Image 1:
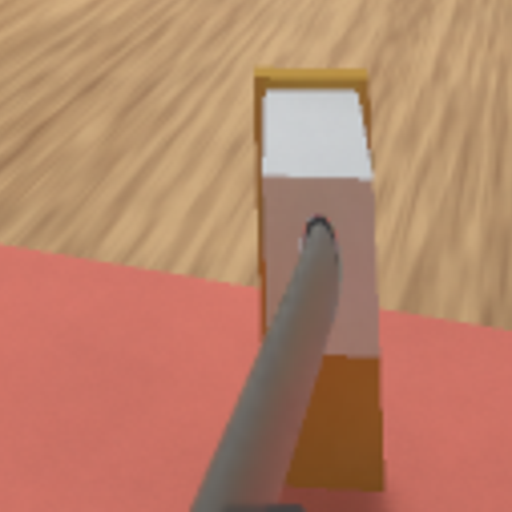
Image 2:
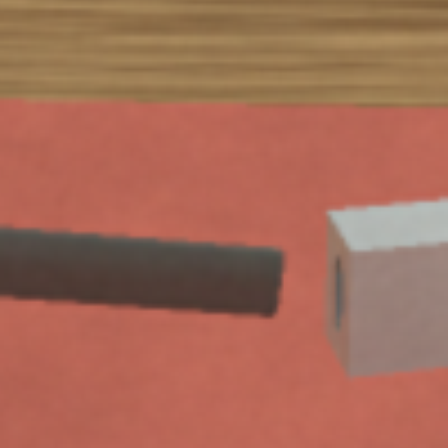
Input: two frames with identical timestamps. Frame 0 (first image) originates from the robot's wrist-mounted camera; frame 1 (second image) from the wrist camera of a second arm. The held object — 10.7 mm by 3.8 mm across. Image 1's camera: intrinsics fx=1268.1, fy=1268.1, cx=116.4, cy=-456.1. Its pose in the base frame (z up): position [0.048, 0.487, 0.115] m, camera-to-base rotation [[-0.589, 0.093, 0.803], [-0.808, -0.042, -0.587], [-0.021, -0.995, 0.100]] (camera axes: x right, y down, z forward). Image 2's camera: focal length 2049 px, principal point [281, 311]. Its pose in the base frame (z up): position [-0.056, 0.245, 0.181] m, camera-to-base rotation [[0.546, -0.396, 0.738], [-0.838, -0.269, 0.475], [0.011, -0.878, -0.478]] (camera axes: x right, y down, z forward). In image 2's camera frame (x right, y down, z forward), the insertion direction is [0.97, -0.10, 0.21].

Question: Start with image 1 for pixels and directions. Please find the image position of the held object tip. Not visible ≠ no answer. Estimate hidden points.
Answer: [322, 274]

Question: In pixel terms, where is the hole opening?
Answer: [320, 265]

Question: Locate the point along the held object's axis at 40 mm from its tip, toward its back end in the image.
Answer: [262, 438]

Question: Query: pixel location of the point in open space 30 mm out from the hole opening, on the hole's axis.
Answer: [330, 413]

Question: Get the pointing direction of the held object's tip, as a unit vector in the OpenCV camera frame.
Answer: [0.28, 0.21, 0.94]

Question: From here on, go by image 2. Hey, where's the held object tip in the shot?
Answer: [280, 283]

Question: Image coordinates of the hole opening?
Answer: [337, 294]

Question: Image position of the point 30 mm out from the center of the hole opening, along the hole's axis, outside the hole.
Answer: [127, 316]

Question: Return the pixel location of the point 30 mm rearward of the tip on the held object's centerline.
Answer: [64, 267]

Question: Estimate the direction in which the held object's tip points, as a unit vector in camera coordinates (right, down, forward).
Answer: [0.99, 0.07, 0.14]

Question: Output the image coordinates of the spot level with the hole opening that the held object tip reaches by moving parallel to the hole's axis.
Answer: [338, 277]

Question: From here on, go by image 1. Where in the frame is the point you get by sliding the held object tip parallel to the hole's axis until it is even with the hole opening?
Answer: [320, 241]

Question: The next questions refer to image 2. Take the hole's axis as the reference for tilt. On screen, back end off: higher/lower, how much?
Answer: Higher, 10°

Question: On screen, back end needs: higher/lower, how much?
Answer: Lower, 10°

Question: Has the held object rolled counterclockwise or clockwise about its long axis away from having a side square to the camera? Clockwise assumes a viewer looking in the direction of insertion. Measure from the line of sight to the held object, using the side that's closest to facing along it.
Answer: Clockwise

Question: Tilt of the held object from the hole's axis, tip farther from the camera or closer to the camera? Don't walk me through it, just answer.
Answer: Closer

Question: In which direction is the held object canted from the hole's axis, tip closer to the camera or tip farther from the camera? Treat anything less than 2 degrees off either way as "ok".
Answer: Closer

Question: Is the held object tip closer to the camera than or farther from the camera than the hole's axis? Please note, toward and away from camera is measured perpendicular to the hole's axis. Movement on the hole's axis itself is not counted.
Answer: Closer

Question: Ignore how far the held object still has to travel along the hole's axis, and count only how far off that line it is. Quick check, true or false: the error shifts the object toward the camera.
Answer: True
